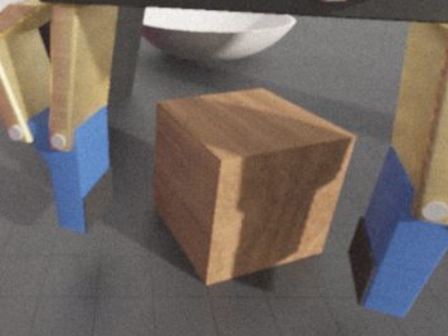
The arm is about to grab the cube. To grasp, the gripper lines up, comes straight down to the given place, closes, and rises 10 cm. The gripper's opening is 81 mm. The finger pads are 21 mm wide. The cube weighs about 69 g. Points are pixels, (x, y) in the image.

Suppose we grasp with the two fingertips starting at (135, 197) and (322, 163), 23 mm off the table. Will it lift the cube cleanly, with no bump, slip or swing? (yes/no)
yes
